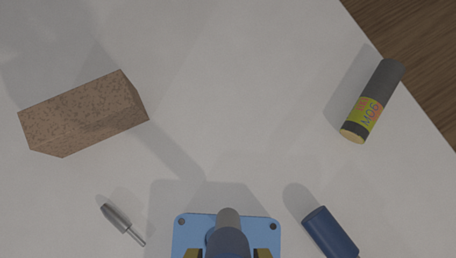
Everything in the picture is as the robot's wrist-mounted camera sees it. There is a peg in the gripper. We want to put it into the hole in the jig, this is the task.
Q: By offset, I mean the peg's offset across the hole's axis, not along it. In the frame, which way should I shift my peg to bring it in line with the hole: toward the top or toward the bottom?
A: bottom
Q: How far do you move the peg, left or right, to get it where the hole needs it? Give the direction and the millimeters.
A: 6.4 mm left
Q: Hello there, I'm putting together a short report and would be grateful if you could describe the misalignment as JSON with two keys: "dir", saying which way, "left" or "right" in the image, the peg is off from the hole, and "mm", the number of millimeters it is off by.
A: {"dir": "right", "mm": 6.4}
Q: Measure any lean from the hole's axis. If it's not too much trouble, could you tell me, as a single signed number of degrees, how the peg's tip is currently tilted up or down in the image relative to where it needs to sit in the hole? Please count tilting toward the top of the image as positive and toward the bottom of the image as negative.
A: +12°
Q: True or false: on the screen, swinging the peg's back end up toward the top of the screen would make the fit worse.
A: False
